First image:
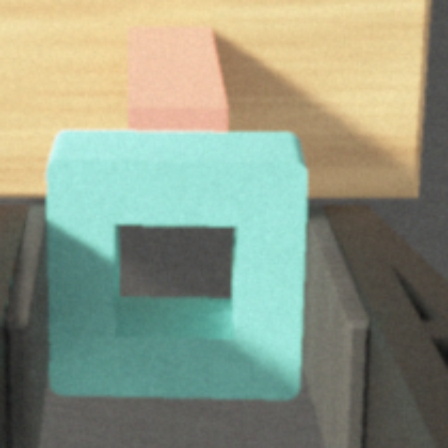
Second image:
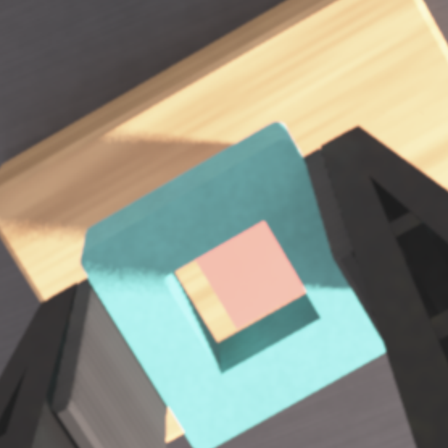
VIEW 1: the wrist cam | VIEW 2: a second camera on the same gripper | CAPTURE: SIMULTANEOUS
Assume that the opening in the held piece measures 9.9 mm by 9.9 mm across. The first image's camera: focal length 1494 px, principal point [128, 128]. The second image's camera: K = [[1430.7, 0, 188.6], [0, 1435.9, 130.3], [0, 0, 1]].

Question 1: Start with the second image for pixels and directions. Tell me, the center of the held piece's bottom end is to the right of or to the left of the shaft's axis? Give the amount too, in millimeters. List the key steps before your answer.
Leading end at [237, 270], shaft at [253, 269]
Gap along the axis ≈ 12.3 mm
Pushed straight on, it lands at [237, 234]
Its miss has a component of 15.3 px to the left
Scale that way ≈ 10.04 px/mm
Offset = 15.3 / 10.04 = 1.5 mm
Answer: 1.5 mm left
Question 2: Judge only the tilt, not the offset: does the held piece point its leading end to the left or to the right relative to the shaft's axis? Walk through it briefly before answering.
Leading end at [237, 270]
10 mm back along its center line: [243, 304]
If it were straight, that would be at [237, 305]
The difference has a component of 5.9 px to the right
At about 11.89 px/mm, that's 5.9 / 11.89 = 0.5 mm
Its back end leans asin(0.5 / 10) = 3° that way, so its leading end points to the left
Answer: left
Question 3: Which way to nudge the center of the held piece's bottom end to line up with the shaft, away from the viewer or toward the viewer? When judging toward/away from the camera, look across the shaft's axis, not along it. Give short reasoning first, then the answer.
The second image: leading end at [237, 270], shaft at [253, 269]
The first image: leading end at [176, 244], shaft at [177, 154]
Let g be the gap along the axis, d the offset away from the second image's camera, and s the offset to the right in the second image
s ≈ -1.5 mm
In the second image it looks 0.0 mm out along the axis: 0.29 g + 0.96 d + 0.02 s = 0.0
In the first image it looks 7.7 mm out along the axis: 0.33 g - 0.78 d - 0.53 s = 7.7
Solving: g = 12.3 mm, d = -3.7 mm
Answer: away
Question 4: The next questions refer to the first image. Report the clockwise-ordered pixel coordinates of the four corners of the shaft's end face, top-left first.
[128, 108], [227, 108], [225, 200], [128, 200]
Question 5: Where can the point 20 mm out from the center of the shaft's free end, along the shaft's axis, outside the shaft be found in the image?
[185, 236]
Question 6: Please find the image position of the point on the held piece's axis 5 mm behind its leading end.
[175, 266]
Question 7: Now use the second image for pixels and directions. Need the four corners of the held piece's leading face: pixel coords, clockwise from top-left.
[80, 231], [280, 116], [392, 309], [196, 418]
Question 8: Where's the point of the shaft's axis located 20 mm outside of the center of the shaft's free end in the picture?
[256, 336]
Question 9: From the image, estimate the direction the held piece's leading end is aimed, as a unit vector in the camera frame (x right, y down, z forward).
[-0.02, -0.19, 0.98]
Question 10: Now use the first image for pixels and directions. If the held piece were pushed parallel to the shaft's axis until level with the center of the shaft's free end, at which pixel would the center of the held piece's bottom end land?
[172, 194]
